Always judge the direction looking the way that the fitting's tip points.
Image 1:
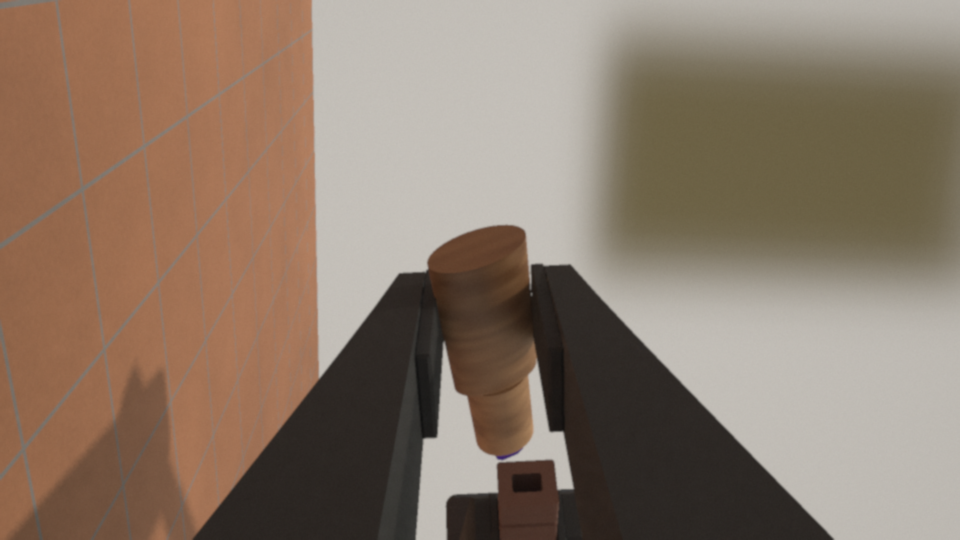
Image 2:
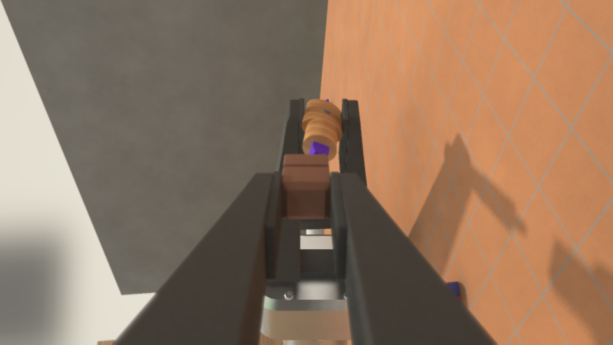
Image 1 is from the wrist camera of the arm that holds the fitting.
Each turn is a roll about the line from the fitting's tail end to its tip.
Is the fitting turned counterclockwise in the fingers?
yes
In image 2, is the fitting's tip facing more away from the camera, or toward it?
toward
